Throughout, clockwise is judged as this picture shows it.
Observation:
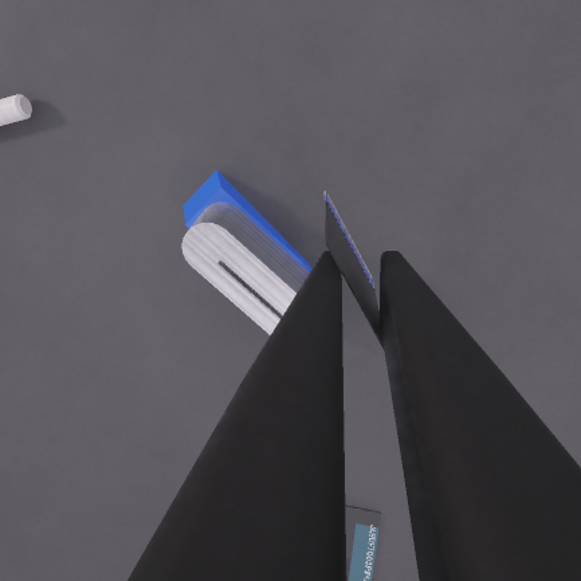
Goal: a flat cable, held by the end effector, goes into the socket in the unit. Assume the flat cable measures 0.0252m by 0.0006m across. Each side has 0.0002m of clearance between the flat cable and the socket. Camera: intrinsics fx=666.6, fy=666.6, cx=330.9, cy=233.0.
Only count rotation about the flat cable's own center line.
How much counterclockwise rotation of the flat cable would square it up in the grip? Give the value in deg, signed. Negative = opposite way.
-27
